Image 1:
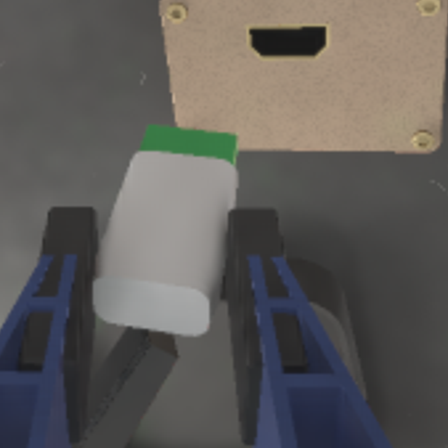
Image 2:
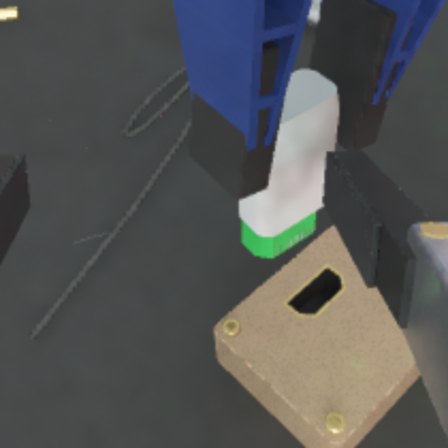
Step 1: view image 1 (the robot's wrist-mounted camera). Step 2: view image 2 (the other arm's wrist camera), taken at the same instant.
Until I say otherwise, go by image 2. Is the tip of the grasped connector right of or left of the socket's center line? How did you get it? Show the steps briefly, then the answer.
Leading end at [282, 235], socket at [317, 293]
Gap along the axis ≈ 52.8 mm
Pushed straight in, it lands at [278, 329]
Its miss has a component of 36.4 px left
Scale that way ≈ 2.86 px/mm
Offset = 36.4 / 2.86 = 12.7 mm
Final answer: left
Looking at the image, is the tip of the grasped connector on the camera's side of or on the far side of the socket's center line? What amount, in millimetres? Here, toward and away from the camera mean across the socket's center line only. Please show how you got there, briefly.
Image 2: leading end at [282, 235], socket at [317, 293]
Image 1: leading end at [192, 144], socket at [288, 42]
Let g be the gap along the axis, d the offset away from image 2's camera, and s the offset to the right in image 2
s ≈ -12.7 mm
In image 2 it looks 14.7 mm out along the axis: 0.55 g + 0.83 d + 0.04 s = 14.7
In image 1 it looks 27.1 mm out along the axis: 0.47 g - 0.62 d + 0.63 s = 27.1
Solving: g = 52.7 mm, d = -16.6 mm
Final answer: camera's side, 16.6 mm
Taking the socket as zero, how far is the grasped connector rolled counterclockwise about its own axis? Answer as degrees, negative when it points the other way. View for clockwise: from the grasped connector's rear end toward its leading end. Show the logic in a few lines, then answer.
Across its leading end, its midline runs from [252, 253] to [311, 217]
Matched to the socket, that would run from [256, 256] to [308, 214]
So it's rolled about 7° clockwise
Final answer: -7
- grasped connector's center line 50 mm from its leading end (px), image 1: [151, 299]
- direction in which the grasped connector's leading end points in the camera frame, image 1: [0.20, -0.47, 0.86]
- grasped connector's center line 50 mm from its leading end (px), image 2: [288, 101]
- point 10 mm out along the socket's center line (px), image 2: [319, 277]
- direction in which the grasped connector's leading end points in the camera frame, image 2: [0.07, 0.69, 0.72]
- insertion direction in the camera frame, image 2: [0.07, 0.69, 0.72]
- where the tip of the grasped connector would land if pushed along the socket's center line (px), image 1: [218, 44]
